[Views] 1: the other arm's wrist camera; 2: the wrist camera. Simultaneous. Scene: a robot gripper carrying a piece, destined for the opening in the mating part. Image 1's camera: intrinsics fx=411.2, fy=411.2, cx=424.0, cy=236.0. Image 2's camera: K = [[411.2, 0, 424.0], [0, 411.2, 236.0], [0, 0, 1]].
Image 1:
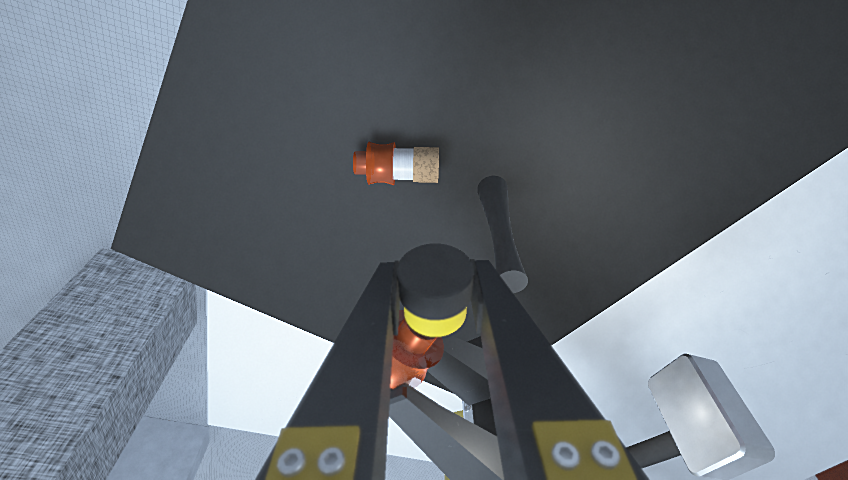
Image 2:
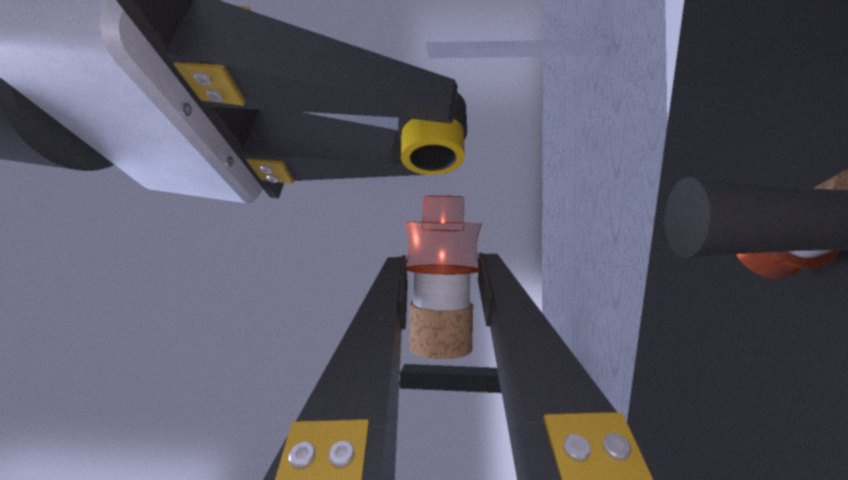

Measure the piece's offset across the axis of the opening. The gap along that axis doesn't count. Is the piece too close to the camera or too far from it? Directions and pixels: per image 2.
Too far
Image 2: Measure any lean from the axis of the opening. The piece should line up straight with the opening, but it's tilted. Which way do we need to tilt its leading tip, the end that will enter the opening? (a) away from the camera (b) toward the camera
a
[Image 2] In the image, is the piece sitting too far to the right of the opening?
Yes
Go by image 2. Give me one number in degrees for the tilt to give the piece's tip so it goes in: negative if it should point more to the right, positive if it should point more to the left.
+2°
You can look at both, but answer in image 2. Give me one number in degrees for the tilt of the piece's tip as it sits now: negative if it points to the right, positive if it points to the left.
-2°
